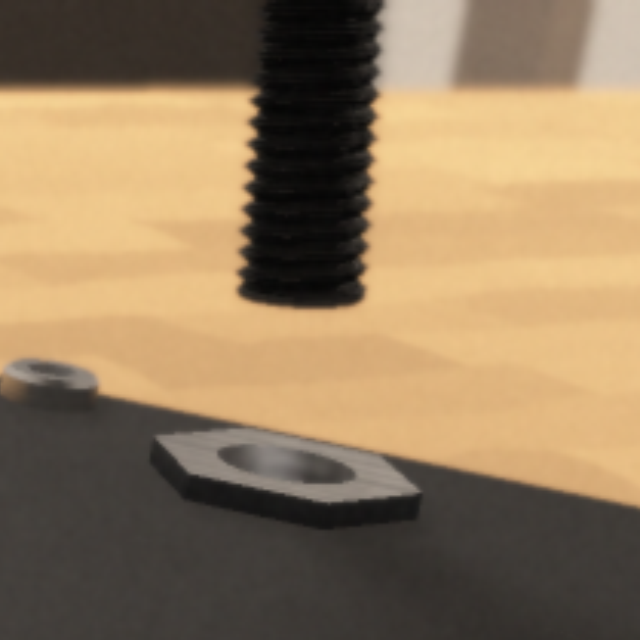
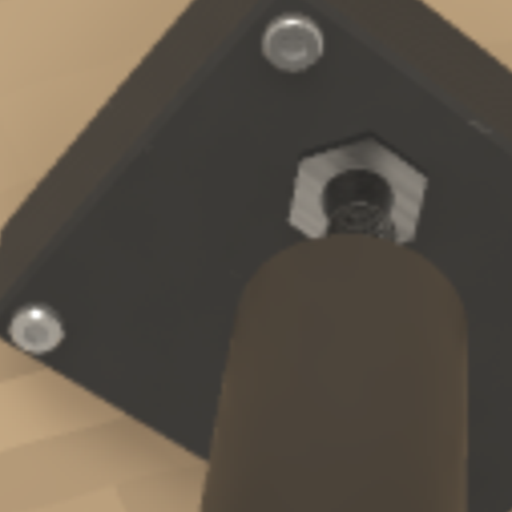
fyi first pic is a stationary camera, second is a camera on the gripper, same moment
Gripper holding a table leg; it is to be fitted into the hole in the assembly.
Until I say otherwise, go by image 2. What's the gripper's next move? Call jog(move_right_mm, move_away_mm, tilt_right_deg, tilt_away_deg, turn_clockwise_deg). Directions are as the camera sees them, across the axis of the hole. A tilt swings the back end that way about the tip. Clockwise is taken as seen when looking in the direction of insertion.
jog(-0.1, 1.9, 5, 4, 0)
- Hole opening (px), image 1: (286, 464)
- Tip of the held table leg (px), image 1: (300, 297)
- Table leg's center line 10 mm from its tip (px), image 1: (312, 129)
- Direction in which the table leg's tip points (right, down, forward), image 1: [-0.02, 0.95, 0.32]
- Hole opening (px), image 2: (357, 200)
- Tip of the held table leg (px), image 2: (360, 232)
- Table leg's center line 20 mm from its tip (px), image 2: (351, 333)
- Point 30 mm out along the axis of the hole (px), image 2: (369, 360)
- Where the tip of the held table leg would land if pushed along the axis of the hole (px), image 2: (357, 186)
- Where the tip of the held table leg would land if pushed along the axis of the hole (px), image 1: (271, 455)

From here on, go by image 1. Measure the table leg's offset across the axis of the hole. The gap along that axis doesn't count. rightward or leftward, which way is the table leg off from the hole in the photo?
leftward
